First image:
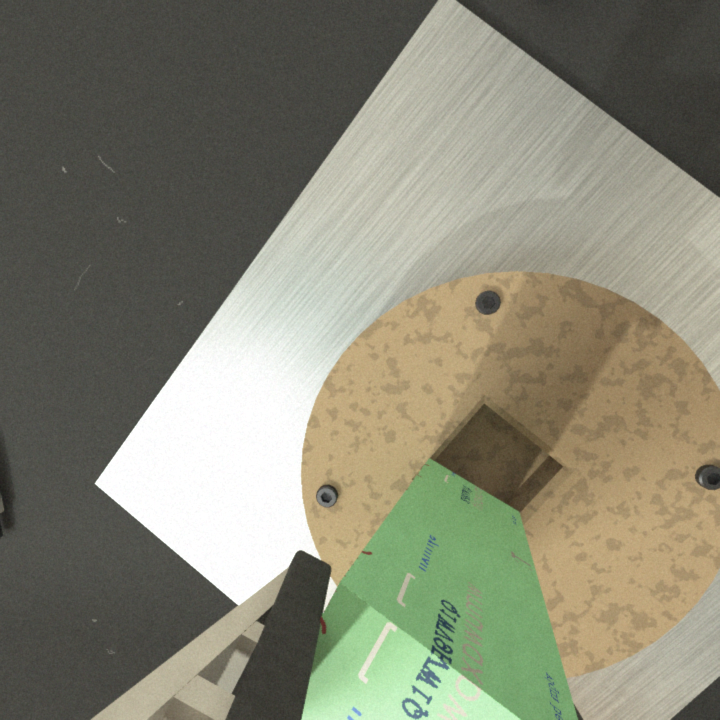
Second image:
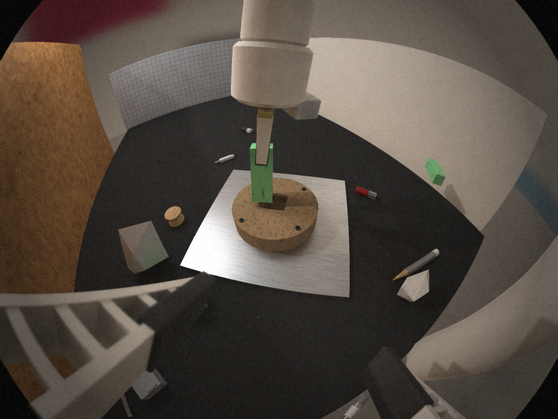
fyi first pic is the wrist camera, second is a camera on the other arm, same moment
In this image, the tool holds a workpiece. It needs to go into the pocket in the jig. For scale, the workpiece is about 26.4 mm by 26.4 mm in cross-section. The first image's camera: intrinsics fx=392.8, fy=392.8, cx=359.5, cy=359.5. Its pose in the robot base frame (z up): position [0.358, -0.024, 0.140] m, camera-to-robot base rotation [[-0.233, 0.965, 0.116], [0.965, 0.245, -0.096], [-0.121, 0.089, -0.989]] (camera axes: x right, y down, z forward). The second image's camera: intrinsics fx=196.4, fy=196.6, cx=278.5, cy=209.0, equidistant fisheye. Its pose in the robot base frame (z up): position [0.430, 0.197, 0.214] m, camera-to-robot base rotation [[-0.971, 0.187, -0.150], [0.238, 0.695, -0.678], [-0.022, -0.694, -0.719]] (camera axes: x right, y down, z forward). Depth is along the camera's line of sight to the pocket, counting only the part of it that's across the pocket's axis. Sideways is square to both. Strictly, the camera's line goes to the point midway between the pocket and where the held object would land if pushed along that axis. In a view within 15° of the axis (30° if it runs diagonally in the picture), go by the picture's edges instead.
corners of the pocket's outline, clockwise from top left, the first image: (485, 404), (566, 468), (498, 541), (421, 478)
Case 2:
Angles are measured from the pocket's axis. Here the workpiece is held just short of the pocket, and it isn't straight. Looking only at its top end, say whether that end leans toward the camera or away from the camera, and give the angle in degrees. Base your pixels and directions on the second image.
Away from the camera, 13°
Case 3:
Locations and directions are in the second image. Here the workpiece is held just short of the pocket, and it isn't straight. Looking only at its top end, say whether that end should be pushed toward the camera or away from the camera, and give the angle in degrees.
Toward the camera, 13°
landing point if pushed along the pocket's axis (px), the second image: (263, 199)
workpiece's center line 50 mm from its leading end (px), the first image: (422, 639)
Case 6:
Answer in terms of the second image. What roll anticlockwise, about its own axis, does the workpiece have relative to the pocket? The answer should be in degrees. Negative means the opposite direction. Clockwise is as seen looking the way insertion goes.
+12
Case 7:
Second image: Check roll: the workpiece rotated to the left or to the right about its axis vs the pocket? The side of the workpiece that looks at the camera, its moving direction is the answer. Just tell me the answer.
right
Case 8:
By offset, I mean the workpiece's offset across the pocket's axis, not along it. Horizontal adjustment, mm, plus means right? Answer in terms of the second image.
17.0 mm
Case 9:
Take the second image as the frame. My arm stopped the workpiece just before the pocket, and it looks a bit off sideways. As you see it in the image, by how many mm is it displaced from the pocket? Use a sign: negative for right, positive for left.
+17.0 mm
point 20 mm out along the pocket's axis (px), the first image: (510, 507)
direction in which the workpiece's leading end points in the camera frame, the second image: [-0.02, 0.84, 0.54]
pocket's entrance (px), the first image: (492, 473)
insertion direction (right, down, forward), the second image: [0.02, 0.69, 0.72]
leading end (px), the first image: (449, 525)
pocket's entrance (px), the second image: (275, 201)
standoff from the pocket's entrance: 3.7 mm
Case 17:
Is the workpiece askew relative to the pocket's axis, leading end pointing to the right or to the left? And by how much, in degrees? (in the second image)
left, 4°
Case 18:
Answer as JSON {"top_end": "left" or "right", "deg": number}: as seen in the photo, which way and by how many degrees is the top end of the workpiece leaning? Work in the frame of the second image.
{"top_end": "right", "deg": 4}
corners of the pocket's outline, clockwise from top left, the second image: (268, 193), (287, 195), (284, 209), (263, 207)
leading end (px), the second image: (262, 197)
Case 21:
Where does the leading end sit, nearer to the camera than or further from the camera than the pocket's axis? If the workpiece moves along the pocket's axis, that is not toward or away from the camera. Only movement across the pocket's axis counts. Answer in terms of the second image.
further
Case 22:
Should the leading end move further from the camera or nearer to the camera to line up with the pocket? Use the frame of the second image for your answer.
nearer
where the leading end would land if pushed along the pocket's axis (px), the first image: (448, 518)
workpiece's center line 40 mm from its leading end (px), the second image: (262, 170)
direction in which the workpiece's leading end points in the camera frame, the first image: [0.30, 0.06, 0.95]
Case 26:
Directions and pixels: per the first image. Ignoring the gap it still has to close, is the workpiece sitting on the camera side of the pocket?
No
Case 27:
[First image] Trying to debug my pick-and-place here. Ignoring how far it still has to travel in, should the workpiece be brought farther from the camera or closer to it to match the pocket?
Closer
